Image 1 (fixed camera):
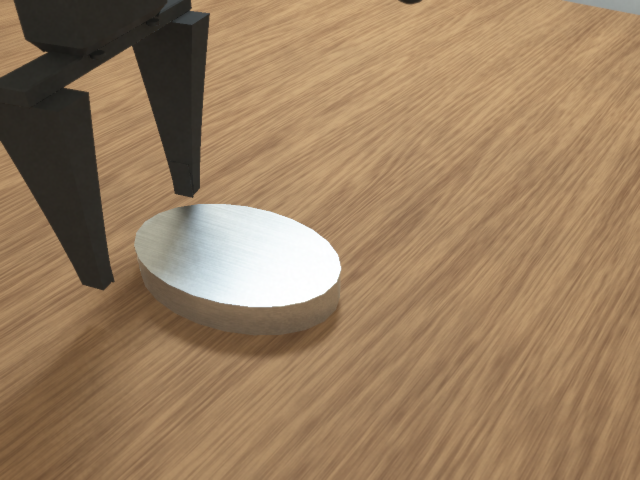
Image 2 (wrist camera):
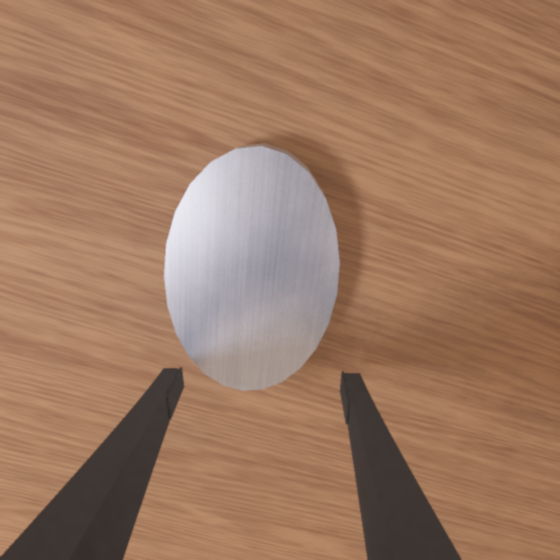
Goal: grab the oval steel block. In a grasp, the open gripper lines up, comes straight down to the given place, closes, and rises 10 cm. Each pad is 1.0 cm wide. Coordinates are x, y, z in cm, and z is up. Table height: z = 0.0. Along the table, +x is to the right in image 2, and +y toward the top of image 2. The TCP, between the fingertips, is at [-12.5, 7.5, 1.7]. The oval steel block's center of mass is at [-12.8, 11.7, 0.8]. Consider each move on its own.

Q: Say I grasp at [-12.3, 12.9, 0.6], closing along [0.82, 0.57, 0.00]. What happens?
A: A finger hits the oval steel block on the way in.

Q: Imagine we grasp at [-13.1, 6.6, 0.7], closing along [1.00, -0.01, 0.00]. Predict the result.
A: It slips out as the fingers close.

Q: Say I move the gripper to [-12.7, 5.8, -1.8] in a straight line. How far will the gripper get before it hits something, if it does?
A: About 1.9 cm

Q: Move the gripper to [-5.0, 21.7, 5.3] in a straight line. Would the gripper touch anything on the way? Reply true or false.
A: false

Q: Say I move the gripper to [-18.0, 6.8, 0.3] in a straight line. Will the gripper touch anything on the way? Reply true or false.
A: true

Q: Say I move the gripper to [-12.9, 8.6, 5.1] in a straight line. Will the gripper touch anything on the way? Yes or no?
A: No
